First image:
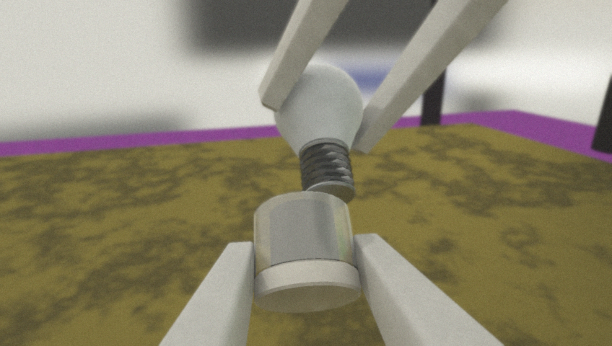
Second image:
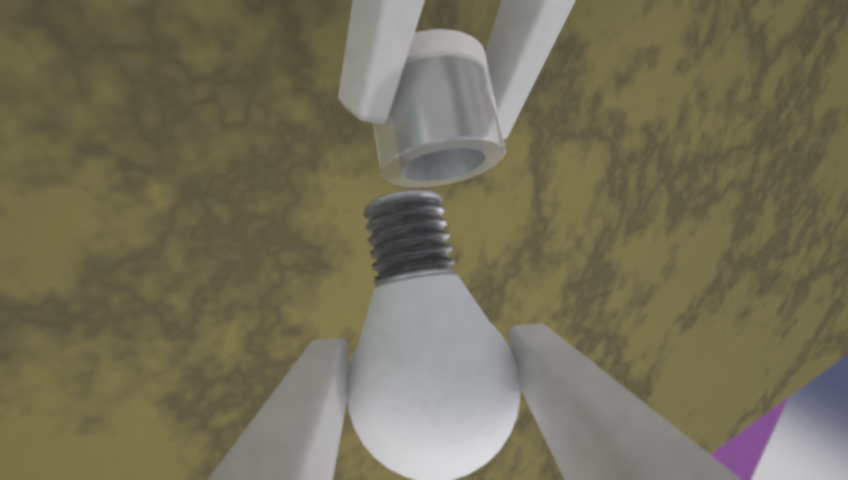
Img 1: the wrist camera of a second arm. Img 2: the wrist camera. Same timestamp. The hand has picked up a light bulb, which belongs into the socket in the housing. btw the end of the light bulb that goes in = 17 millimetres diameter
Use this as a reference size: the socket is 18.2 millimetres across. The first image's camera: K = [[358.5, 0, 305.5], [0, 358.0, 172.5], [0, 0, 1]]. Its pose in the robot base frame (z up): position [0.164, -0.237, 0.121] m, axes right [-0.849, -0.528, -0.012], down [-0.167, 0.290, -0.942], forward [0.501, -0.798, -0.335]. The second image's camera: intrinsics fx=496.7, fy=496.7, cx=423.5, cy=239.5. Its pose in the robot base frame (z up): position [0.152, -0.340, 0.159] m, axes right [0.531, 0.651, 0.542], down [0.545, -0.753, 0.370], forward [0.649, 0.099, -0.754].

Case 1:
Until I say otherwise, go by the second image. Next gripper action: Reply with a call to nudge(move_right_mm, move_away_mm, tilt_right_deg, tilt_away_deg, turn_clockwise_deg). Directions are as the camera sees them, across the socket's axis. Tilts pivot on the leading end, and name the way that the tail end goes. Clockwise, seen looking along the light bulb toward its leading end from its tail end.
nudge(9.7, 2.7, 0, 0, 0)
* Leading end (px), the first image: x=329, y=197
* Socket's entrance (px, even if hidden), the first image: x=301, y=214
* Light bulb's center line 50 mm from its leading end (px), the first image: x=314, y=84
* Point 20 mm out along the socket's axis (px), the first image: x=297, y=158
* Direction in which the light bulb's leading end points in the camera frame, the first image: [0.08, 0.83, -0.55]
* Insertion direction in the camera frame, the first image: [0.08, 0.83, -0.55]
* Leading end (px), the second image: x=402, y=202
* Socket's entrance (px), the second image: x=443, y=165
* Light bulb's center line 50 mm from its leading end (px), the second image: x=445, y=458
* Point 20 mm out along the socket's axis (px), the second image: x=460, y=256
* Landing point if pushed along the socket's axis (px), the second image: x=397, y=169
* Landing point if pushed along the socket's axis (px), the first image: x=332, y=218
